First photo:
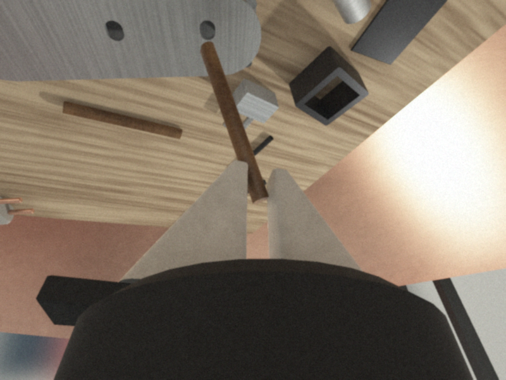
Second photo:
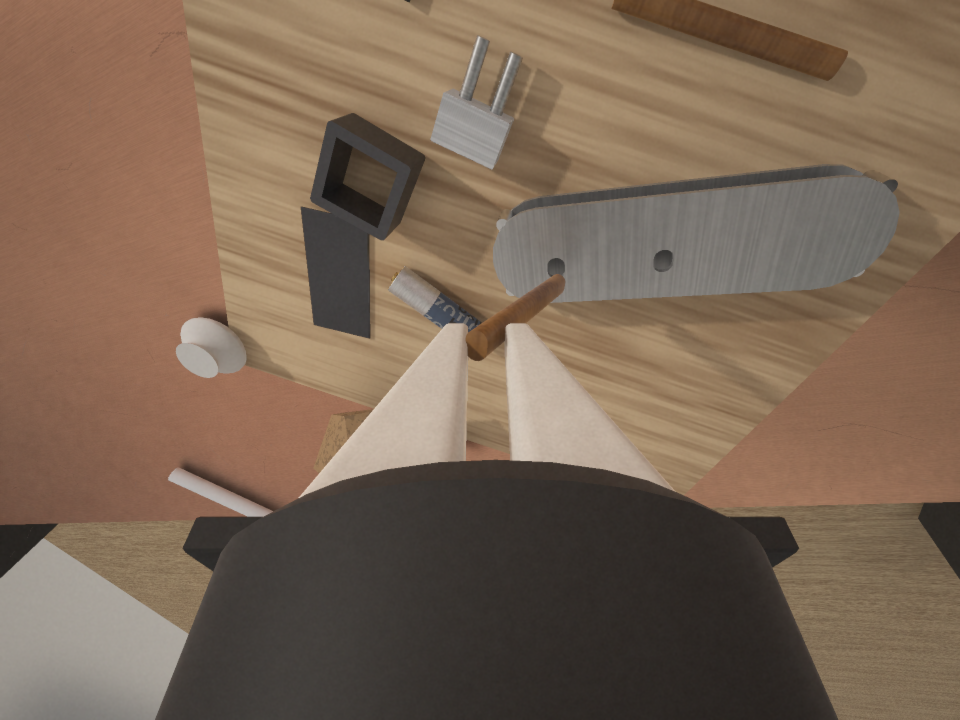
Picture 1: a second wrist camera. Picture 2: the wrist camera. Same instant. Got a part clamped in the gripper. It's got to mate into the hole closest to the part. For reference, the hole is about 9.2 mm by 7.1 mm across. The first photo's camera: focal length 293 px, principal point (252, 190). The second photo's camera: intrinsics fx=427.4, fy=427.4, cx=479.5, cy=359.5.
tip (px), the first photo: (207, 48)
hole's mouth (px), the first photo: (207, 30)
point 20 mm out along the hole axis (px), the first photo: (210, 57)
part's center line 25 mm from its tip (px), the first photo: (224, 97)
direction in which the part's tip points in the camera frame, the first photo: [-0.32, -0.92, 0.22]
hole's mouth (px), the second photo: (556, 268)
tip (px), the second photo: (557, 284)
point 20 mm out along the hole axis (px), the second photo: (553, 292)
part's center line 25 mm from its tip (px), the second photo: (536, 300)
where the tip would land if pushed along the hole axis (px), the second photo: (558, 268)
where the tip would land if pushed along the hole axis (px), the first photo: (205, 30)
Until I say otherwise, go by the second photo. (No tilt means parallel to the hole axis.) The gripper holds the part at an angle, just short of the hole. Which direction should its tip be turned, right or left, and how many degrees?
Left, 15 degrees
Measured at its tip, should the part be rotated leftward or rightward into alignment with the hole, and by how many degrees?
Leftward, 15°
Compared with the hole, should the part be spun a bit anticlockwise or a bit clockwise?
anticlockwise
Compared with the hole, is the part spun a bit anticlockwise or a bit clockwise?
clockwise
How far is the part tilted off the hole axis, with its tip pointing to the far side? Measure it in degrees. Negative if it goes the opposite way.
14
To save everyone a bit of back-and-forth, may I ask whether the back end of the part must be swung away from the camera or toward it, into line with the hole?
Away
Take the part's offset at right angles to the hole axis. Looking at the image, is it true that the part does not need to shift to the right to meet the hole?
Yes
